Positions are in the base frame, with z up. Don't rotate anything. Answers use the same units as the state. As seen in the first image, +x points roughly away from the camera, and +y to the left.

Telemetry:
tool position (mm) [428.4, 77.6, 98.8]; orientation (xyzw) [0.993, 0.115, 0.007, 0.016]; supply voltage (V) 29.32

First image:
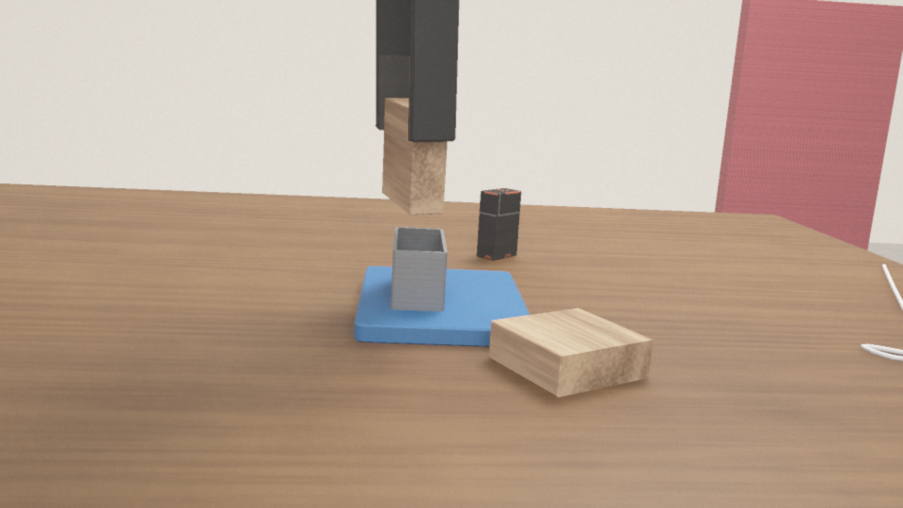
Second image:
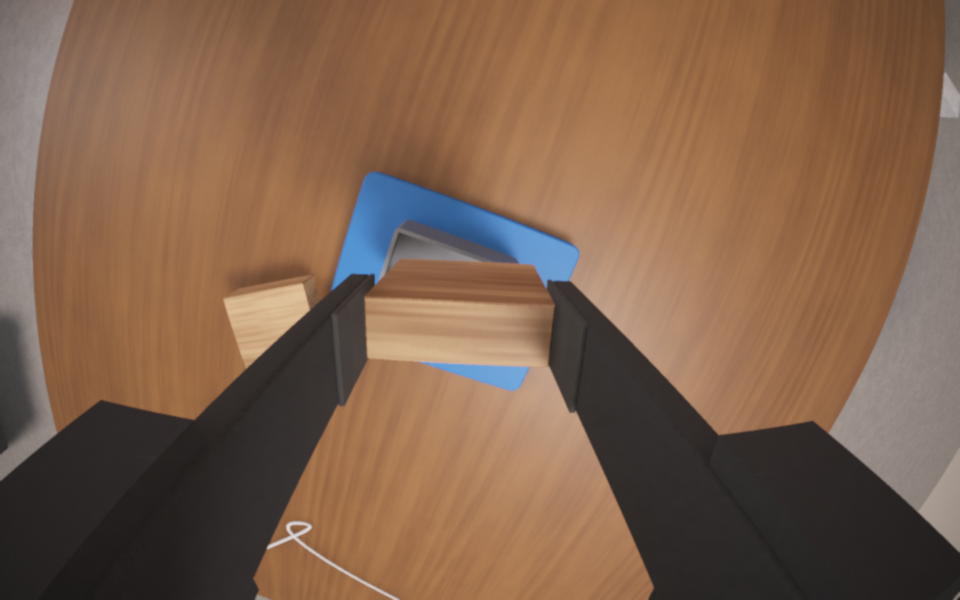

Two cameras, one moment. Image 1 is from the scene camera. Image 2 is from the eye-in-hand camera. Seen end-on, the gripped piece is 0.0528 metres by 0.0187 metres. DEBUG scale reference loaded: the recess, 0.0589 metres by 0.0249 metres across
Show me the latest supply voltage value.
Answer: 29.32 V
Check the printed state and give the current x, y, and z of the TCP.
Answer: [428.4, 77.6, 98.8]
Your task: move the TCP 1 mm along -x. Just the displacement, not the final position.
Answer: [-1.0, 0.0, 0.0]
